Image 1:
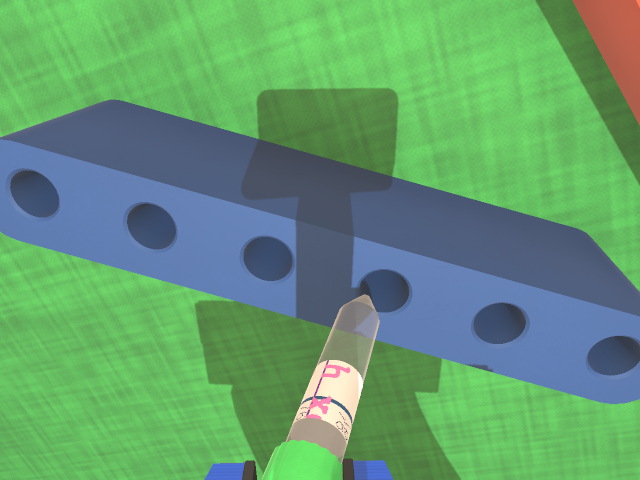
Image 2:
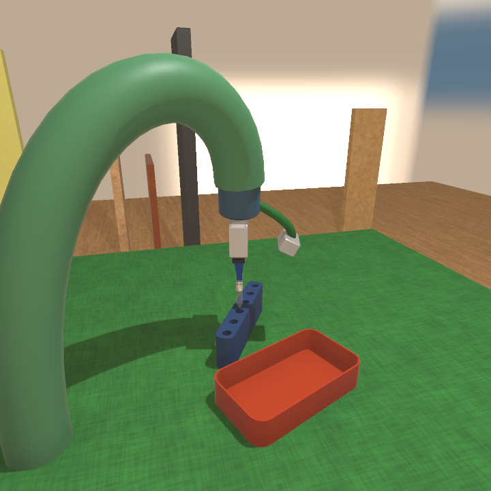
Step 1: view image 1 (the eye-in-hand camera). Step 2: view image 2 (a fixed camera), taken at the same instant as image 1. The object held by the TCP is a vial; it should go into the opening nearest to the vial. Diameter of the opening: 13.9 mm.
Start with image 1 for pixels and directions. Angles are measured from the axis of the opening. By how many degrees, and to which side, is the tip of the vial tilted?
9° to the right

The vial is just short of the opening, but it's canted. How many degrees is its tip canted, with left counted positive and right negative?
-9°

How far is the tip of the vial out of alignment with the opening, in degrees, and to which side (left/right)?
9 degrees, right

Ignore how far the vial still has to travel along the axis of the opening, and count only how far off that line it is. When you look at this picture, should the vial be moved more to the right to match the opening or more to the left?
right
